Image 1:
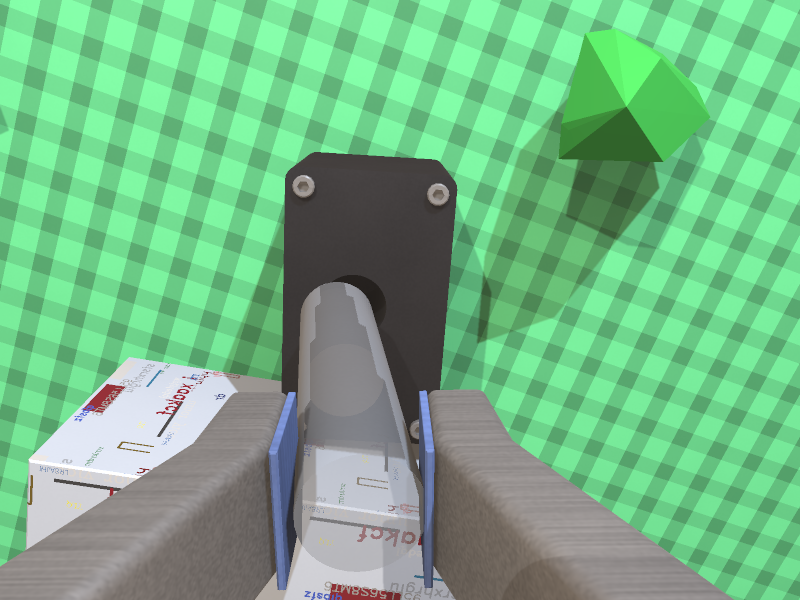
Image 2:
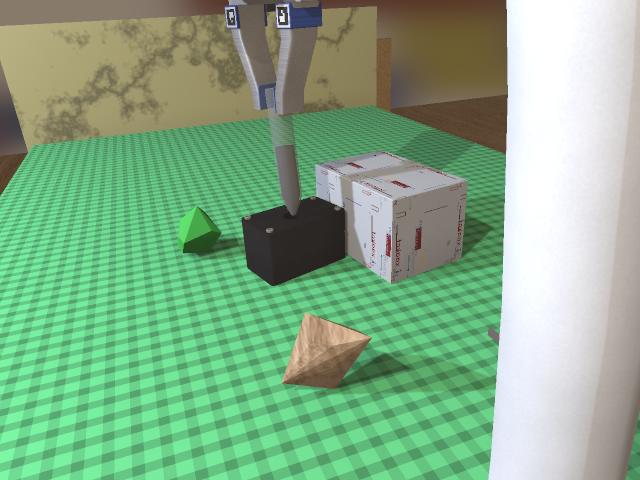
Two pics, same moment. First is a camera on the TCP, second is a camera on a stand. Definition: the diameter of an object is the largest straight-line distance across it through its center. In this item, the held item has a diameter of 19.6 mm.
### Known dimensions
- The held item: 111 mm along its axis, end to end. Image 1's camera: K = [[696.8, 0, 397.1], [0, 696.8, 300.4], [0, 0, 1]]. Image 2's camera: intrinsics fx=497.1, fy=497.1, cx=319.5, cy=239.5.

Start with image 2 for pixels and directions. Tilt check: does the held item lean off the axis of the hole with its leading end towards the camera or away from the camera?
towards
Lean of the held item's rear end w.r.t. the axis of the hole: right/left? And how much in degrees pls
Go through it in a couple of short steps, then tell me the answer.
Leading end at (293, 214)
50 mm back along its center line: (286, 160)
If it were straight, that would be at (290, 161)
The difference has a component of 3.6 px left
At about 1.15 px/mm, that's 3.6 / 1.15 = 3.1 mm
Its rear end leans asin(3.1 / 50) = 4° that way, so its leading end points right
Answer: left, 4°
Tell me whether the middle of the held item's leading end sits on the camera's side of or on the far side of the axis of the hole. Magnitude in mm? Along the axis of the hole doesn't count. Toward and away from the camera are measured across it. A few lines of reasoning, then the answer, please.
Image 2: leading end at (293, 214), hole at (293, 215)
Image 1: leading end at (334, 298), hole at (353, 307)
Let g be the gap along the axis, d the offset away from image 2's camera, and s the offset to the right in image 2
s ≈ 0.1 mm
In image 2 it looks 0.7 mm out along the axis: 0.92 g + 0.38 d = 0.7
In image 1 it looks -5.9 mm across the axis (right is positive): 0.9 d - 0.44 s = -5.9
Solving: g = 3.4 mm, d = -6.5 mm
Answer: camera's side, 6.5 mm
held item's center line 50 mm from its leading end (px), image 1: (342, 359)
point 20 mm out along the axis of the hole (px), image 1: (349, 328)
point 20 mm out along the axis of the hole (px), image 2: (292, 195)
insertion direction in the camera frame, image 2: [0.04, 0.90, 0.43]
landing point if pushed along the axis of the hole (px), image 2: (294, 218)
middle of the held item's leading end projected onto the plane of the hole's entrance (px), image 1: (335, 295)
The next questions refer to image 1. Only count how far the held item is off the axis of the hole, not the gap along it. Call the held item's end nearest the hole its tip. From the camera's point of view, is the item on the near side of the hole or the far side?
The near side.
